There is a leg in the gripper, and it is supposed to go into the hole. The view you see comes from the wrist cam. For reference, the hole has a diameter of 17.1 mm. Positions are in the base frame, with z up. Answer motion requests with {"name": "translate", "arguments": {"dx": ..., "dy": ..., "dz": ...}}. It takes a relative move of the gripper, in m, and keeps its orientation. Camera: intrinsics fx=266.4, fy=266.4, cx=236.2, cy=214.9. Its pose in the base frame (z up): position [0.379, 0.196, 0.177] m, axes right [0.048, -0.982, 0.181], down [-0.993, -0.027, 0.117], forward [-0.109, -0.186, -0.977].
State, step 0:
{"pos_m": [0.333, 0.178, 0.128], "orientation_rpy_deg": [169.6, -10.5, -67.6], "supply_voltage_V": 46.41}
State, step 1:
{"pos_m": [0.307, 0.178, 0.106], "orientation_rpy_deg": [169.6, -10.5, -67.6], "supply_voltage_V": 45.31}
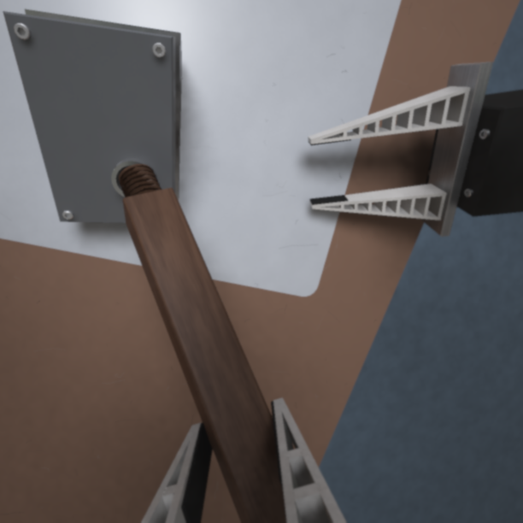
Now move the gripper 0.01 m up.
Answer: {"name": "translate", "arguments": {"dx": 0.000, "dy": 0.000, "dz": 0.010}}
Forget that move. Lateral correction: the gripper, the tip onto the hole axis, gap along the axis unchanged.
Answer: {"name": "translate", "arguments": {"dx": -0.007, "dy": 0.003, "dz": -0.003}}
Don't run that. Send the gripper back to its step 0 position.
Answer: {"name": "translate", "arguments": {"dx": 0.026, "dy": 0.000, "dz": 0.022}}
